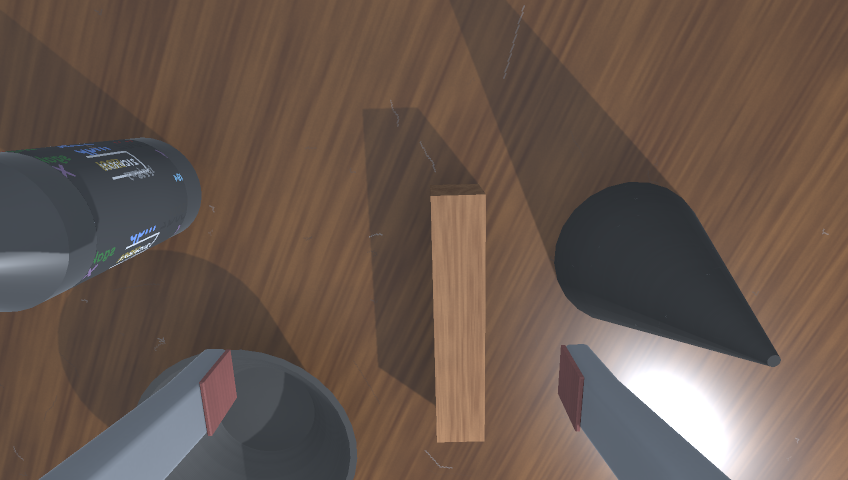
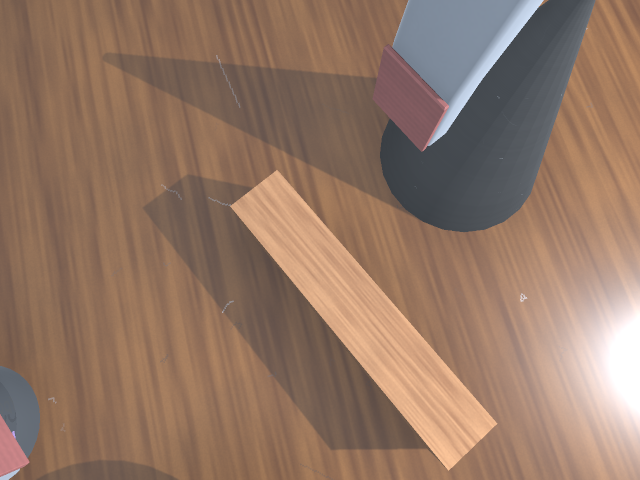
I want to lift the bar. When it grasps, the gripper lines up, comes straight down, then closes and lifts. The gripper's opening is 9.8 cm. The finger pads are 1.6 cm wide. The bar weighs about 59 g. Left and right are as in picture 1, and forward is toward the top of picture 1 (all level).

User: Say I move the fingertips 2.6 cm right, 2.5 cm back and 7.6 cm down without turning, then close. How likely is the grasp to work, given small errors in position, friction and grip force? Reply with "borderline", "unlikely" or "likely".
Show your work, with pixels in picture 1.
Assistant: Open fingertips: [358, 334] and [566, 331]
Their height above the table: 3.6 cm
Way in: clear.
Between the pads: nothing. They close 0.5 cm short of it.
Answer: unlikely

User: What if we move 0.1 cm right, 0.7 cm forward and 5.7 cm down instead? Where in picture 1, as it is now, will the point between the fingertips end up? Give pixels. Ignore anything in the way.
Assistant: [407, 283]

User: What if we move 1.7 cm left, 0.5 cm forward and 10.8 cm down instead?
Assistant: [374, 251]

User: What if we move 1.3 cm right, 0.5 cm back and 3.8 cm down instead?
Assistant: [436, 330]

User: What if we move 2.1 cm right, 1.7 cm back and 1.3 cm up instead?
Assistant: [467, 448]

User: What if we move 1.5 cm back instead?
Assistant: [396, 413]

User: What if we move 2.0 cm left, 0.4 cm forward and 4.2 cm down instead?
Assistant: [350, 304]
